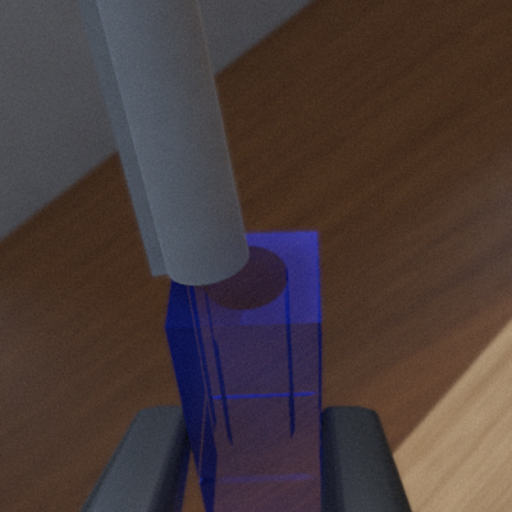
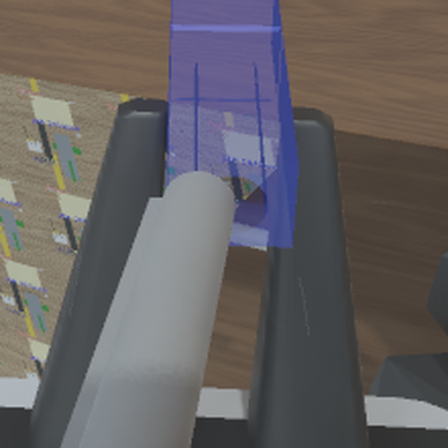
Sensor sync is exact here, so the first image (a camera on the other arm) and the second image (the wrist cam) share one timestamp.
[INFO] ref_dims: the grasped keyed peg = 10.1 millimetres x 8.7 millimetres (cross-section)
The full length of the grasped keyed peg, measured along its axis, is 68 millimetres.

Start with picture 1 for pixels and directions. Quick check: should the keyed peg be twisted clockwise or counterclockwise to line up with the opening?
clockwise
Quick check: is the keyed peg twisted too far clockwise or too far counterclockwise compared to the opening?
counterclockwise
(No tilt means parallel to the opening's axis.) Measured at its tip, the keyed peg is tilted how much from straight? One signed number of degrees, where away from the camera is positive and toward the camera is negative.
-16°
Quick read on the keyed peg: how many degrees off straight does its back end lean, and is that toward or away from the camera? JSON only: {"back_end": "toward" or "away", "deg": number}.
{"back_end": "away", "deg": 16}
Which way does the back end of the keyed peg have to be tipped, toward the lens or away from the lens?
Toward the lens
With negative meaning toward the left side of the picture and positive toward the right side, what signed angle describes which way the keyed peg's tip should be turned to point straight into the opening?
-4°
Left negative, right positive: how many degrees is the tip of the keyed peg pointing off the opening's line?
4°
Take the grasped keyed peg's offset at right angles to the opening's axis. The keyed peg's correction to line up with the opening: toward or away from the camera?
Toward
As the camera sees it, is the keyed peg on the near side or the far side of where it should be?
the far side
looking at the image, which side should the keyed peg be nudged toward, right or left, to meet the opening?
right
